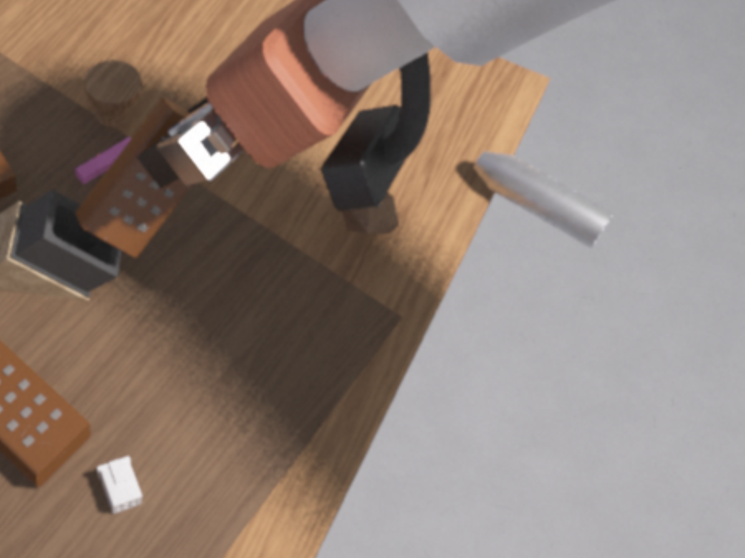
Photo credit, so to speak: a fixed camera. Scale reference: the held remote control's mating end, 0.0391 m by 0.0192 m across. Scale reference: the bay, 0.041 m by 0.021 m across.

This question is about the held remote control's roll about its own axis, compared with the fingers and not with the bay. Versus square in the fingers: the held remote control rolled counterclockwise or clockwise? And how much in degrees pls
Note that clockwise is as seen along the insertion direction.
counterclockwise, 32 deg
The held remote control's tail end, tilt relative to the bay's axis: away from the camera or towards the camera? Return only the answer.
away
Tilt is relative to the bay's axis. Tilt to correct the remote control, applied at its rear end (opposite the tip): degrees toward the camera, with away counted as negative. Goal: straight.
28°
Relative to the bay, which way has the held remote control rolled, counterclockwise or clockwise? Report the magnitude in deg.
clockwise, 2 deg
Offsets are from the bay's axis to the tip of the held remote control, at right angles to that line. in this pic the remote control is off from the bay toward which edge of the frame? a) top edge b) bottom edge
b
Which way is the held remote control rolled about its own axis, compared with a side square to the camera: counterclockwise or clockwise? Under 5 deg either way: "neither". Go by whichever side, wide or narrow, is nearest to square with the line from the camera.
counterclockwise
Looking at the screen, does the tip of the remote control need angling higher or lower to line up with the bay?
Higher
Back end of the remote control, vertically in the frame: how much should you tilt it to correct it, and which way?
22°, down
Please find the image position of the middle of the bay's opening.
[85, 232]
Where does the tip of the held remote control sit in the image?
[106, 234]
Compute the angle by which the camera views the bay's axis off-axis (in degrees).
45 deg
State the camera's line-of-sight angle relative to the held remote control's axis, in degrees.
74 deg
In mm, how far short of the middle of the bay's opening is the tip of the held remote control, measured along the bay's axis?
14 mm
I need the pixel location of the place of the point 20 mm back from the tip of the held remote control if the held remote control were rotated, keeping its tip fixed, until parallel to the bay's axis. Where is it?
[129, 221]
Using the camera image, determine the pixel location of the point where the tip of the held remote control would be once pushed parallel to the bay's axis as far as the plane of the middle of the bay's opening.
[89, 244]
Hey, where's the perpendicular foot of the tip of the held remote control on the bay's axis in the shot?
[101, 223]
